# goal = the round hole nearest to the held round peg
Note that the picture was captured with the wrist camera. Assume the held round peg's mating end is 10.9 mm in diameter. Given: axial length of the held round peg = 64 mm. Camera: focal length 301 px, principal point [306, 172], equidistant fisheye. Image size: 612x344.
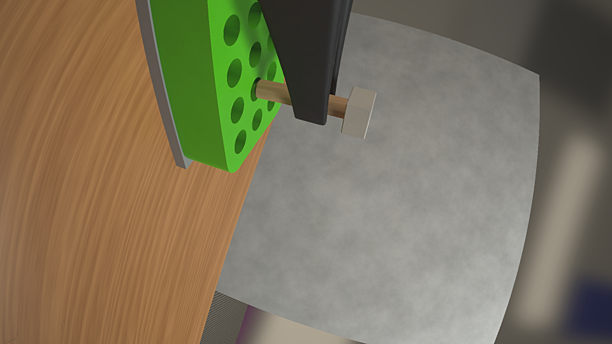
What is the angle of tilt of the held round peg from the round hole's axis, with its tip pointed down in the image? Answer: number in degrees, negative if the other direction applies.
1
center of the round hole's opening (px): [256, 89]
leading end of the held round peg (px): [257, 88]
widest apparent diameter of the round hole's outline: 25 px
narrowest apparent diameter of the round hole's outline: 10 px
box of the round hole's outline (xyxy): [250, 77, 261, 101]
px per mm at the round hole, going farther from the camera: 0.7
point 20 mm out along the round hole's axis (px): [289, 97]
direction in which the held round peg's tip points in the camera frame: [-0.95, -0.27, 0.16]

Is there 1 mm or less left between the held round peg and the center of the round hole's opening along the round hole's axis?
yes
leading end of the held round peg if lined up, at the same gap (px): [256, 89]
